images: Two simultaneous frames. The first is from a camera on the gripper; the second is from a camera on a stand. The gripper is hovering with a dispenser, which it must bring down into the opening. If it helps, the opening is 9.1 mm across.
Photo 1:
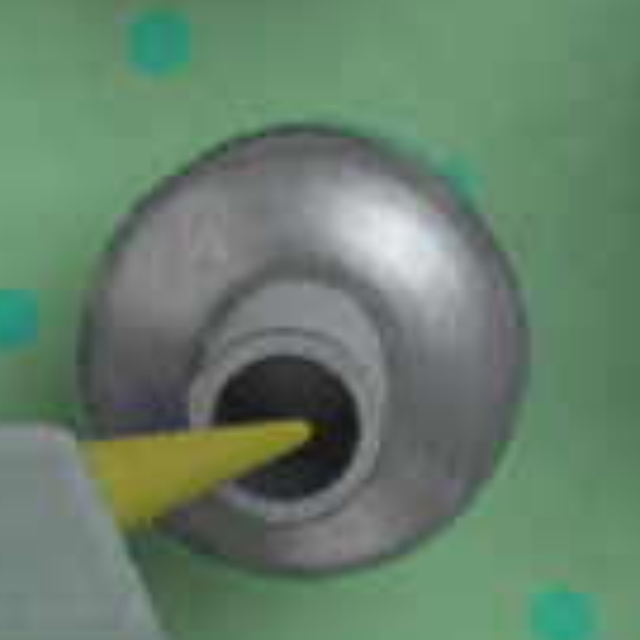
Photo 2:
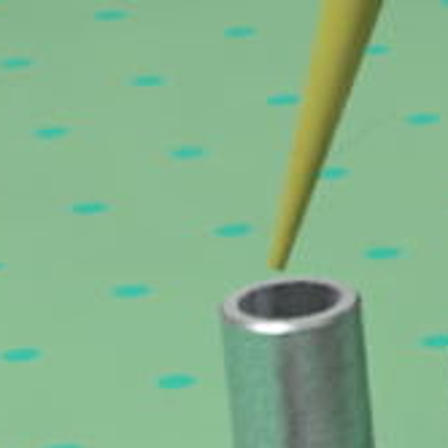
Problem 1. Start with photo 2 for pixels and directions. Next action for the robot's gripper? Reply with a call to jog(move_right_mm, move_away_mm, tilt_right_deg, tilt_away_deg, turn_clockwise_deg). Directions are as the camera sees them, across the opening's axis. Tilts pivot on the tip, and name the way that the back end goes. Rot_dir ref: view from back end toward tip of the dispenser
jog(0.8, -0.1, -20, 1, 0)
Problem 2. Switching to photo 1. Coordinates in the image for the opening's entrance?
(284, 427)
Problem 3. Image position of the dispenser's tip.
(297, 432)
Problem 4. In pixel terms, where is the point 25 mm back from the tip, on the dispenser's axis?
(127, 482)
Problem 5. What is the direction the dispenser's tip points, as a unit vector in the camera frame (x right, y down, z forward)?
[0.52, -0.14, 0.84]
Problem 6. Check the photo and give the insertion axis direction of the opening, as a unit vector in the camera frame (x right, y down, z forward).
[0.19, -0.13, 0.97]
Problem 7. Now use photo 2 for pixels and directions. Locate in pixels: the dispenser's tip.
(276, 267)
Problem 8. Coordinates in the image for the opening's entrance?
(289, 300)
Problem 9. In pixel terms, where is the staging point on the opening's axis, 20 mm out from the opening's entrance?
(267, 77)
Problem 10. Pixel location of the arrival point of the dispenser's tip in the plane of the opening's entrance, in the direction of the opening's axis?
(279, 300)
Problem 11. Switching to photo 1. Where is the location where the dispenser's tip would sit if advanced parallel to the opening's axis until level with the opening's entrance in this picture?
(298, 427)
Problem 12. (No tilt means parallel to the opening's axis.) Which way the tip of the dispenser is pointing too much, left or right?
It points too much to the right.
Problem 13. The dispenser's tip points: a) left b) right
b
